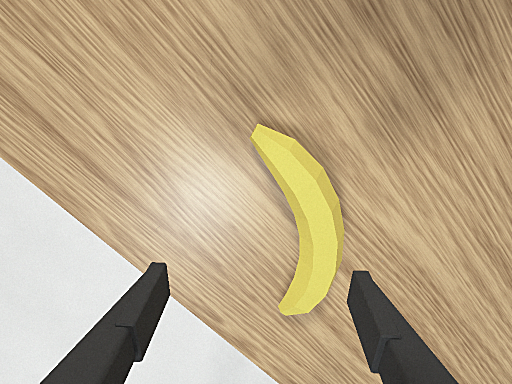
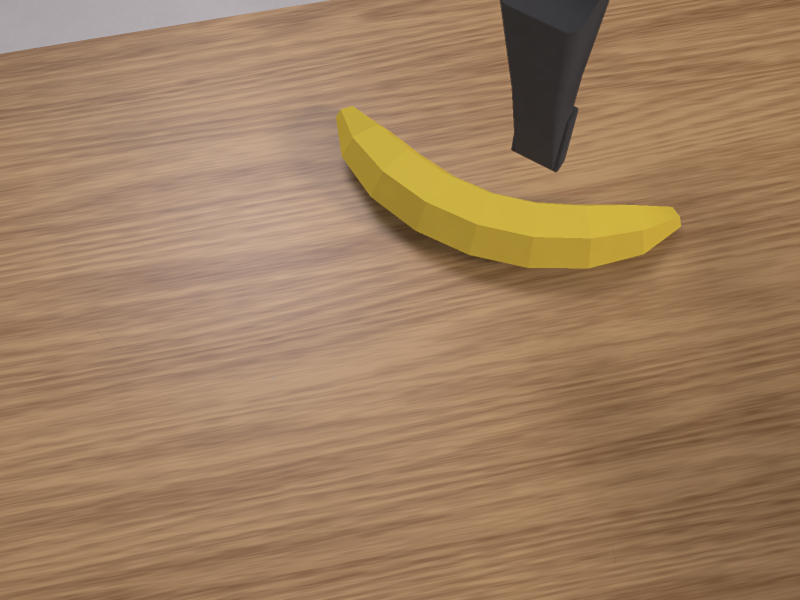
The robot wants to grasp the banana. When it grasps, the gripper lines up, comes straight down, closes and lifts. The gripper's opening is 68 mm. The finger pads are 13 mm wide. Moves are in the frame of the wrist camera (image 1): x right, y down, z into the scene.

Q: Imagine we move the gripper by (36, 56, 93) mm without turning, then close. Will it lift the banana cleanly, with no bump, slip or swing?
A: No

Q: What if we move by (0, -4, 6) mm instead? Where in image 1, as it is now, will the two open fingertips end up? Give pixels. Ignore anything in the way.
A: (173, 263) and (343, 270)

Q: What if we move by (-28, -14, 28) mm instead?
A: (127, 232) and (270, 238)

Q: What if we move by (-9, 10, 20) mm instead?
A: (163, 286) and (314, 292)

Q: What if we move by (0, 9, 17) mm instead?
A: (180, 287) and (336, 293)

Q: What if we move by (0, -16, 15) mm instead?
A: (179, 231) and (337, 237)

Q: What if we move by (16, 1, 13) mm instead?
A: (215, 271) and (376, 277)

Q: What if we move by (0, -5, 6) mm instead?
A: (173, 261) and (344, 268)

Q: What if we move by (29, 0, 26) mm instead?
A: (246, 261) and (391, 267)
